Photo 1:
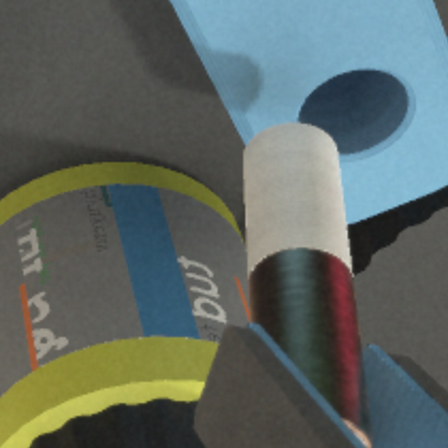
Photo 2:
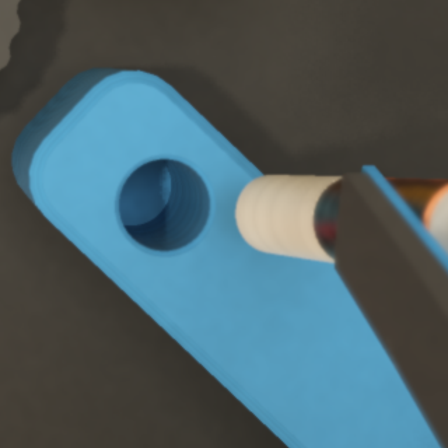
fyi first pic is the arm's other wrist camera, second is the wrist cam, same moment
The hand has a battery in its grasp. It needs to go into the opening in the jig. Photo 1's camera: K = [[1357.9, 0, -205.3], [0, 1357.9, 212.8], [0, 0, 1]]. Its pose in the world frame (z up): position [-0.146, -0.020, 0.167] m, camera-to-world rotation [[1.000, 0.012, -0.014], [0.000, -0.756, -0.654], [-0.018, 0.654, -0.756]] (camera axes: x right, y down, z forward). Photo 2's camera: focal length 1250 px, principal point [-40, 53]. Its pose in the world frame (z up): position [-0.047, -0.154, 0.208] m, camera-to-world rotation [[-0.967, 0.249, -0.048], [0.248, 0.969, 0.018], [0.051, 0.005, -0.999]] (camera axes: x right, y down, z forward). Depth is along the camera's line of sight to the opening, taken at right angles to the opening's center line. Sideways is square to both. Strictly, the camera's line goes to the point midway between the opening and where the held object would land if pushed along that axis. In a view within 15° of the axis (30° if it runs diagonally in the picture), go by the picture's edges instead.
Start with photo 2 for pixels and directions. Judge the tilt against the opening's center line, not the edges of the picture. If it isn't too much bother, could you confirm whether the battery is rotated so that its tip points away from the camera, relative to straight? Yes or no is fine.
No

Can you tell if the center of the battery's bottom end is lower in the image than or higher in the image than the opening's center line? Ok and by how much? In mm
higher, 5.7 mm

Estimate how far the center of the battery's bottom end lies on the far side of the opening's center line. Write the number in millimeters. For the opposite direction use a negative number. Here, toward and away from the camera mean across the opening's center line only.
+10.5

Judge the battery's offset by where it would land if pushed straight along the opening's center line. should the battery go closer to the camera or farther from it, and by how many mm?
closer to the camera, 10.5 mm

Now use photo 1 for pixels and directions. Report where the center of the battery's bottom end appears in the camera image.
[289, 155]

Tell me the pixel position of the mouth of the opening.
[354, 116]

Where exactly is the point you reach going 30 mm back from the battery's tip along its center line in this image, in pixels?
[305, 344]

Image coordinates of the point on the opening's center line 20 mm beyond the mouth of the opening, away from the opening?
[405, 221]

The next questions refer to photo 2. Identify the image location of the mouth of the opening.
[165, 205]

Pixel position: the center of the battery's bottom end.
[270, 213]

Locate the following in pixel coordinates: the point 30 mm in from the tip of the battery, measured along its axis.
[393, 225]

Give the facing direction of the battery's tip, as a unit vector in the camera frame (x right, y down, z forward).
[-0.22, 0.08, 0.97]

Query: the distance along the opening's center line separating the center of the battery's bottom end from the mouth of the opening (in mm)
11.4 mm

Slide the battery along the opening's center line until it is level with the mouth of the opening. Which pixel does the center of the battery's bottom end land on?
[246, 203]

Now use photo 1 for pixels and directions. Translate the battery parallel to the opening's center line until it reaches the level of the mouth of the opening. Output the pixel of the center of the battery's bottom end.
[266, 98]
